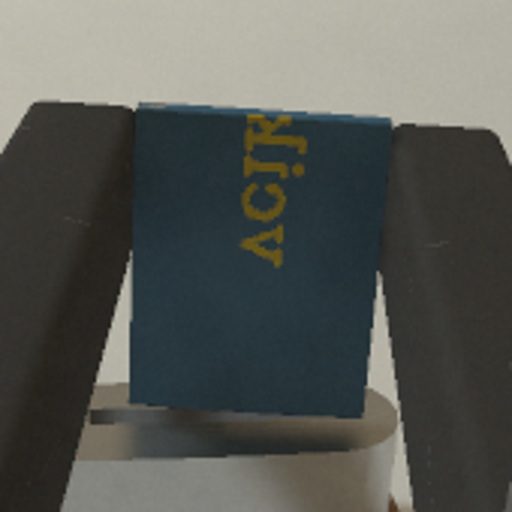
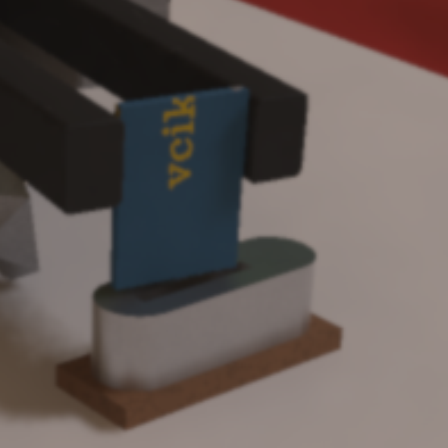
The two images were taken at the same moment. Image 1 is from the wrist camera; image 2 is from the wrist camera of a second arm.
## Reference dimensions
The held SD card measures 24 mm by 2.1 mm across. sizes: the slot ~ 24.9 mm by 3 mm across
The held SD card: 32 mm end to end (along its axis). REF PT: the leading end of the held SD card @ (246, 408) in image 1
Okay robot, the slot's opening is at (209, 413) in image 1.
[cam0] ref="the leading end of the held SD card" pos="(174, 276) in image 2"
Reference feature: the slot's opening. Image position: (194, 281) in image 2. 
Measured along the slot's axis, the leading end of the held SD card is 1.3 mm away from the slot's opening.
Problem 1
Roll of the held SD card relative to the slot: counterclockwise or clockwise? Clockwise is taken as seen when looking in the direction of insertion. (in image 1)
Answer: Clockwise
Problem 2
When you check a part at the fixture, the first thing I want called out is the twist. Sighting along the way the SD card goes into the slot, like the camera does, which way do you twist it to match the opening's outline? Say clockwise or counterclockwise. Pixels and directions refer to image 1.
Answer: counterclockwise
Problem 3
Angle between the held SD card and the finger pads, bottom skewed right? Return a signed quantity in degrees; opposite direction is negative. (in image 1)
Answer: 0
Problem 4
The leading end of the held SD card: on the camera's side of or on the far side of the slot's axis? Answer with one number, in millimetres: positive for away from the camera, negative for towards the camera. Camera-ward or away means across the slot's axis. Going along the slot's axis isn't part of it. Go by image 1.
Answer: -0.7
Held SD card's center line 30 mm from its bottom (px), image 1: (263, 132)
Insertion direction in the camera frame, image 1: [-0.06, 0.95, 0.31]
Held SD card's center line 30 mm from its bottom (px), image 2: (182, 107)
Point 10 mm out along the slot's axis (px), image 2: (197, 227)
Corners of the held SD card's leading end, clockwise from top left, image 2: (109, 286), (230, 262), (236, 267), (115, 291)
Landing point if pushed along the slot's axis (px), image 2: (173, 283)
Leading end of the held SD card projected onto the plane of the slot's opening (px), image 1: (245, 419)
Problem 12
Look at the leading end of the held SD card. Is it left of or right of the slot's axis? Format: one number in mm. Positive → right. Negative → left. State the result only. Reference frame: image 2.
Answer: -3.5
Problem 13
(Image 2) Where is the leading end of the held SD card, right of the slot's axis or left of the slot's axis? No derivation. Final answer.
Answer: Left
